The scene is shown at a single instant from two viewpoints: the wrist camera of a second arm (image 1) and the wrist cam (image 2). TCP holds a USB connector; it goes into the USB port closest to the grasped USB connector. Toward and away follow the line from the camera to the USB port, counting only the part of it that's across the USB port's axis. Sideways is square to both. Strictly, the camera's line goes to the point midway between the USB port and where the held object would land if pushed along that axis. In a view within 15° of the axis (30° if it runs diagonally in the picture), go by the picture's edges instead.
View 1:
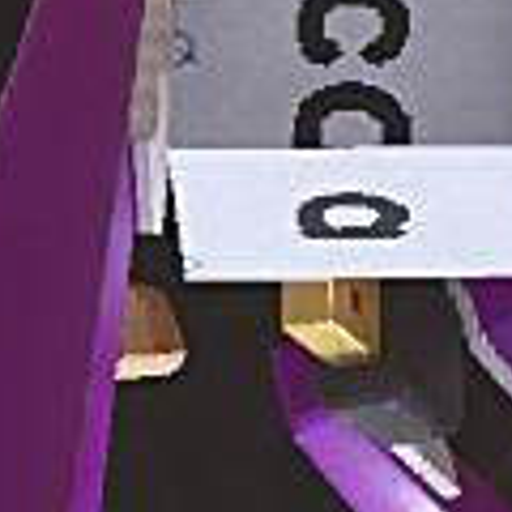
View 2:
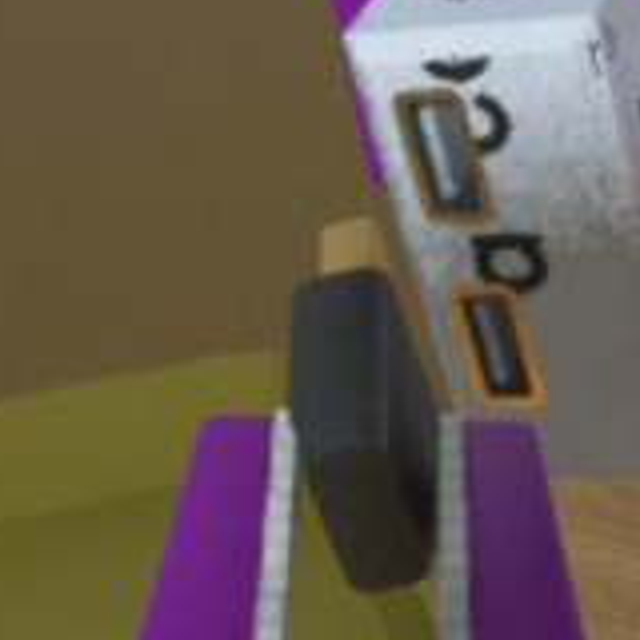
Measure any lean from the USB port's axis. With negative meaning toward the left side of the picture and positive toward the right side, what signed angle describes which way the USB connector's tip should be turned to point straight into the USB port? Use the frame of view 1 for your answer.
+20.0°
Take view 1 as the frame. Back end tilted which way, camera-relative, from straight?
Away from the camera.
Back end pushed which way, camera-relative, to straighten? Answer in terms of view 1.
Toward the camera.
